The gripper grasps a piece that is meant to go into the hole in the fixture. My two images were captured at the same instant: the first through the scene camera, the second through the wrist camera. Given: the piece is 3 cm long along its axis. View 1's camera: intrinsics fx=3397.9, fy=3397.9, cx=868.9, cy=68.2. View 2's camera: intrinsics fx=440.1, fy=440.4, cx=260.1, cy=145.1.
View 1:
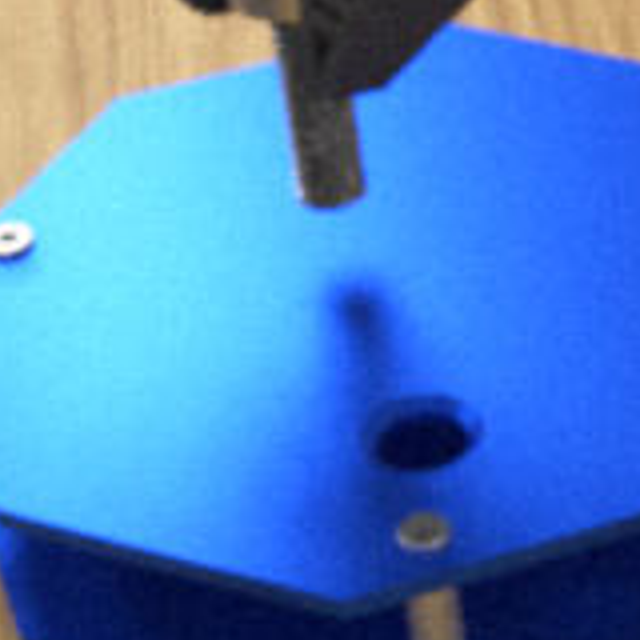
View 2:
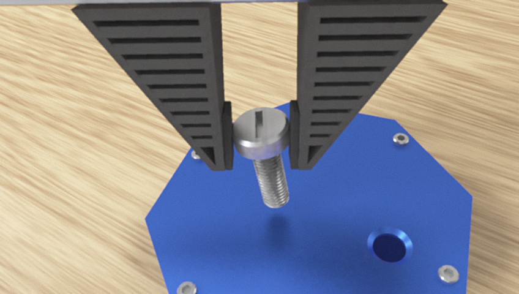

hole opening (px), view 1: (421, 432)
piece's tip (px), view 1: (332, 195)
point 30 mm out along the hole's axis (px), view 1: (391, 190)
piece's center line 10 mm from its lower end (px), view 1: (320, 113)
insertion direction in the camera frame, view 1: [0.02, 0.84, 0.55]
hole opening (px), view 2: (389, 245)
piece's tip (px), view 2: (276, 198)
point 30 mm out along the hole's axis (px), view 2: (407, 179)
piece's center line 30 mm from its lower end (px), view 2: (259, 123)
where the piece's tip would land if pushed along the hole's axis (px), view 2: (277, 211)
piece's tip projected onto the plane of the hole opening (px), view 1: (339, 245)
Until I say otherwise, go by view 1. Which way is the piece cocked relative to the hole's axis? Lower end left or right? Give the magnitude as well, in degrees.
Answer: right, 1 degree
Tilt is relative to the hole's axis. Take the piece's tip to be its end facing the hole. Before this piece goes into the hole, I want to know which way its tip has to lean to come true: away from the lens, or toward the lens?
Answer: Away from the lens
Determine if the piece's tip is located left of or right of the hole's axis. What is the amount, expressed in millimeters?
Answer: left, 6 mm
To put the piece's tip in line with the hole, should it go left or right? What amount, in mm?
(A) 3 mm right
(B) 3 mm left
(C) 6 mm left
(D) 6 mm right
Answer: D
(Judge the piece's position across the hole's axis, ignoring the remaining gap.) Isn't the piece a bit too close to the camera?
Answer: No
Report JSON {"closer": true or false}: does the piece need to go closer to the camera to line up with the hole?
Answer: {"closer": true}
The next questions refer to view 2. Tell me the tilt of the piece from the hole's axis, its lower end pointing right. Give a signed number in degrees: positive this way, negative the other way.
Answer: +6
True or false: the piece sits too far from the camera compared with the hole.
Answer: True
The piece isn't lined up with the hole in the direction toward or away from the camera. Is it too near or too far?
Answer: Too far
